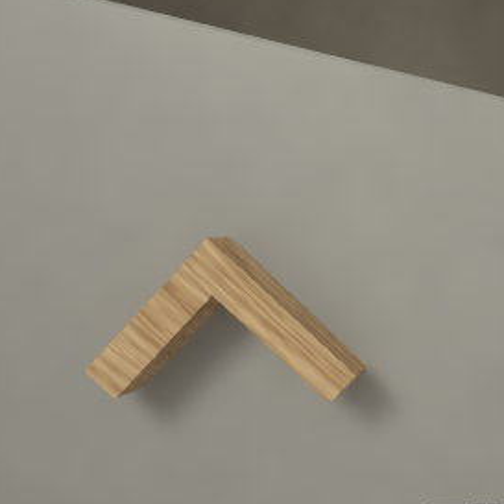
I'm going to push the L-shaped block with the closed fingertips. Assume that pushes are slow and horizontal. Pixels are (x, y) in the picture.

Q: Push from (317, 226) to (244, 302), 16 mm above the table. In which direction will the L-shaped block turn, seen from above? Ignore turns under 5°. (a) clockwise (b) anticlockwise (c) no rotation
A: c
